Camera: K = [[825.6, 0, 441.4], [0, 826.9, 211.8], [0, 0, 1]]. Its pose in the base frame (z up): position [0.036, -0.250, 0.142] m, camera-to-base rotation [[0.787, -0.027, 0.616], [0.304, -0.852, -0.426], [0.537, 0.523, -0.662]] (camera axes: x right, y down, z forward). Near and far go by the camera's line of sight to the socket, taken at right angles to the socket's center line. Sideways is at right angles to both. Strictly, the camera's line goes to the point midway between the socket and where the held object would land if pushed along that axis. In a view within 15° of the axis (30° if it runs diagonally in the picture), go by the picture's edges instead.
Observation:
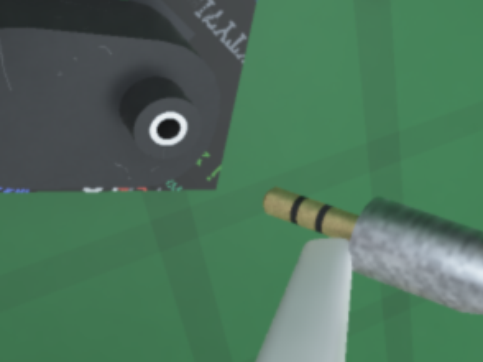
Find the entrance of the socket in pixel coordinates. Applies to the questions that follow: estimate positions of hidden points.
[168, 128]
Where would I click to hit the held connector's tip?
[268, 199]
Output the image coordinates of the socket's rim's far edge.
[175, 137]
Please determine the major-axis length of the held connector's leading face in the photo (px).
20 px
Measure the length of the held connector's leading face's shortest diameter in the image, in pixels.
10 px
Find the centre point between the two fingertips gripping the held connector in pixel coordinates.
[442, 250]
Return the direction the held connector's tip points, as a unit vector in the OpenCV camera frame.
[-0.90, -0.30, 0.31]
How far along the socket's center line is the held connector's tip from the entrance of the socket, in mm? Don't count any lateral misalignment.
33.7 mm
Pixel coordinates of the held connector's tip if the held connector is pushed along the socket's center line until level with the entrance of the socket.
[179, 83]
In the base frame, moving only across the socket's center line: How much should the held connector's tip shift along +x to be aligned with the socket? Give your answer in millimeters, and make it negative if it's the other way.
-0.4
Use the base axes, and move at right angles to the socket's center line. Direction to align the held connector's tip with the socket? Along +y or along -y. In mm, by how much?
-y, 7.6 mm
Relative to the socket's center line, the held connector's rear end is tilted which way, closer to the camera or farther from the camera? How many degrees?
Farther, 14.8°
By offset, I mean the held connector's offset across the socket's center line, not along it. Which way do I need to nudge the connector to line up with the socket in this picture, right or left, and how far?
Left, 5.3 mm
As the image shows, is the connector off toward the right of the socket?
Yes
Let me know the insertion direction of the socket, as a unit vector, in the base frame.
[0.00, 0.00, -1.00]
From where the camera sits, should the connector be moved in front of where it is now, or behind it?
behind
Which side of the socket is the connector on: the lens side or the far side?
the lens side
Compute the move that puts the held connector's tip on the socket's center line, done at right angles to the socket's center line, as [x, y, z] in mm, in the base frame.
[-0.4, -7.6, 0.0]
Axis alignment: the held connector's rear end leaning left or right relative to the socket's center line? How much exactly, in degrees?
Right, 28.9°
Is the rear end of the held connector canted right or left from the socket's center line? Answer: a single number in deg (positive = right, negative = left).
28.9
